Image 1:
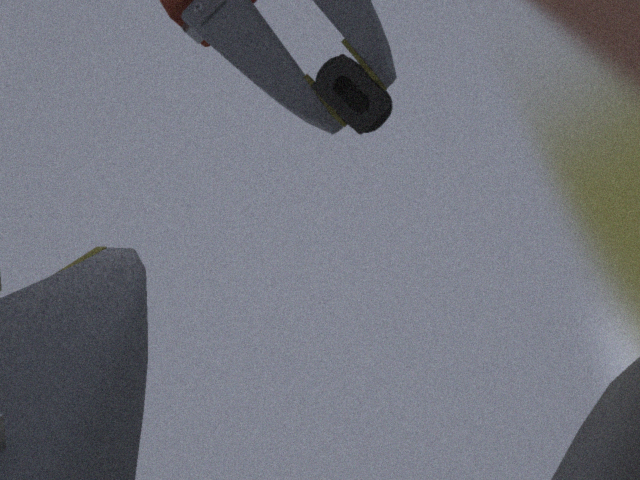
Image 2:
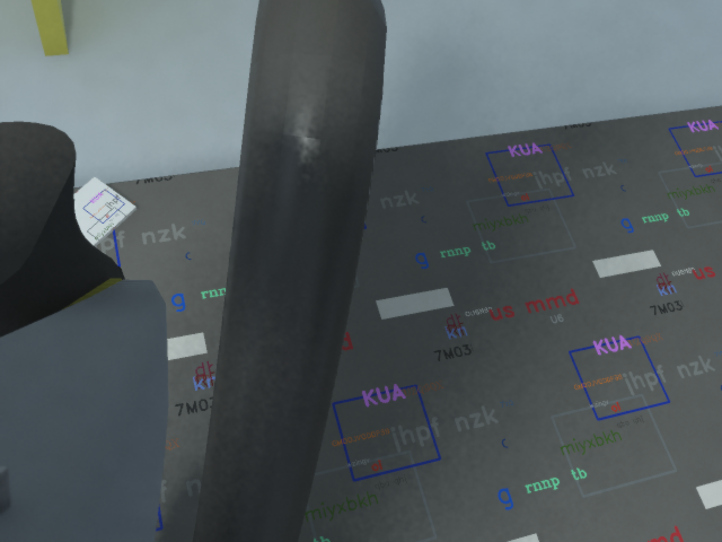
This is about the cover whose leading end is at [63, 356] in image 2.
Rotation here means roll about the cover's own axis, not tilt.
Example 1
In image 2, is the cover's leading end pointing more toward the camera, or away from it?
Away

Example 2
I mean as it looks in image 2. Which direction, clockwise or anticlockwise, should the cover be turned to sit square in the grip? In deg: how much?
4 degrees anticlockwise

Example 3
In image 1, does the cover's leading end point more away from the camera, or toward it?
Toward

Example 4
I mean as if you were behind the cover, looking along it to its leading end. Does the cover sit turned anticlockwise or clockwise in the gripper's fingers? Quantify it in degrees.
4 degrees clockwise
